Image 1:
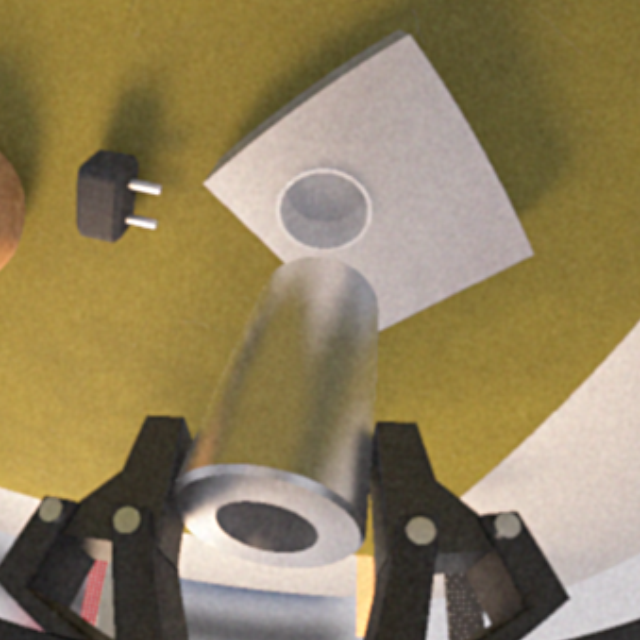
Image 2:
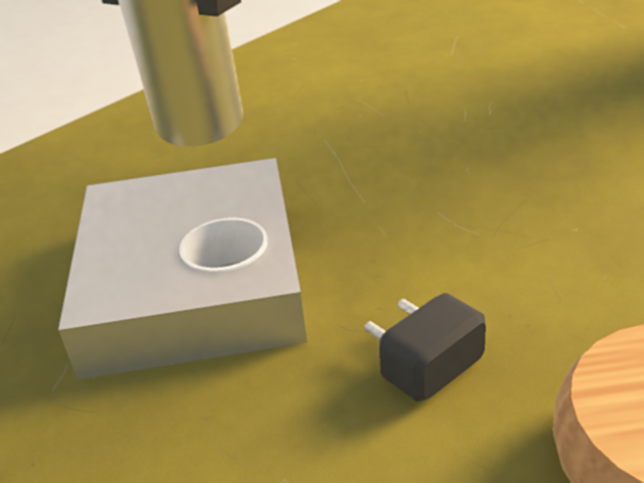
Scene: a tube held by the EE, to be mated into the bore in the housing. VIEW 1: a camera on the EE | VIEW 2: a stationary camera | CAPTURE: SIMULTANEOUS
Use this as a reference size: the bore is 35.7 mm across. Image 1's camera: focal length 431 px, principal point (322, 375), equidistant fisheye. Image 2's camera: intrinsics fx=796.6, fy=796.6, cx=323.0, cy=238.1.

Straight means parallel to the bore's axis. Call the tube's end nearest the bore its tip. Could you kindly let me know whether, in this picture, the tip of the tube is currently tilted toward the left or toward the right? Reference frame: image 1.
The tip is tilted toward the right.
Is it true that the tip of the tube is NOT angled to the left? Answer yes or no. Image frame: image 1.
yes
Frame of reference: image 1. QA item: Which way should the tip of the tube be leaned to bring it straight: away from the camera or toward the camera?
The tip should be leaned 8.4° toward the camera.
